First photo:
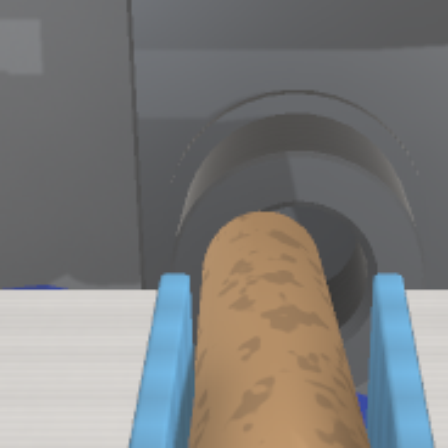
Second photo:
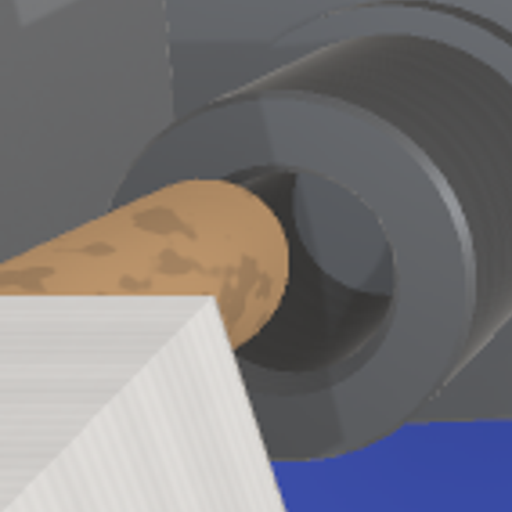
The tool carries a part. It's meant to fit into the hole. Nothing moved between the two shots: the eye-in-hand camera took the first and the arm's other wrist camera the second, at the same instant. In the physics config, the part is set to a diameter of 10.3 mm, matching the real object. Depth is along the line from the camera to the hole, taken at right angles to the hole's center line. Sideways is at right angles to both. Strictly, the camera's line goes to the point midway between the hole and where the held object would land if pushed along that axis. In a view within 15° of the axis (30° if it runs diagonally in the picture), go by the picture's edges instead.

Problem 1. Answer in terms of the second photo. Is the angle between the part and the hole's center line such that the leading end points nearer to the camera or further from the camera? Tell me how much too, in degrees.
6° further
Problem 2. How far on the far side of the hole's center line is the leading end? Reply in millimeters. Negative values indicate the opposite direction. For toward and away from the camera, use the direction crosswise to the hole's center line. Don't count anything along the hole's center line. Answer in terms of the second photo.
2
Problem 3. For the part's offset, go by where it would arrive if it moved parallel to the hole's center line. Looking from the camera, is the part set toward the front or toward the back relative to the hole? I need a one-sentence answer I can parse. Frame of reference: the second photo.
It is set toward the back.
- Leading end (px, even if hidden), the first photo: (261, 269)
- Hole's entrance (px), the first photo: (298, 279)
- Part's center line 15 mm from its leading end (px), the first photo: (270, 367)
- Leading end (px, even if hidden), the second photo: (203, 265)
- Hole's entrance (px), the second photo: (280, 280)
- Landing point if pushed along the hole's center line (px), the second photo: (226, 250)
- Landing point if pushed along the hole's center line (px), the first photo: (262, 259)
